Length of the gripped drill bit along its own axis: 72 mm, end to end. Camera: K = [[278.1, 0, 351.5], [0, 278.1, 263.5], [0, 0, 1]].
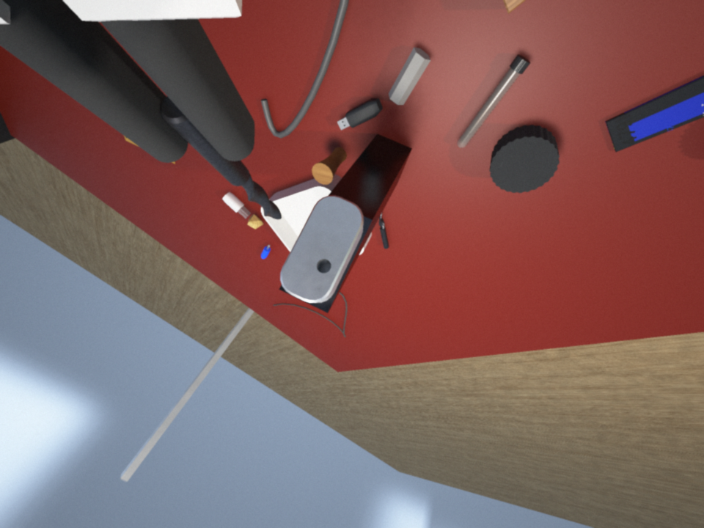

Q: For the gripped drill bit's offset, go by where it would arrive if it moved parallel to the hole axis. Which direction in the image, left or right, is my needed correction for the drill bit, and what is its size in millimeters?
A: Right, 18.7 mm
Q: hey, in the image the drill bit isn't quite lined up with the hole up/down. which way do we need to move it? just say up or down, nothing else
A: down
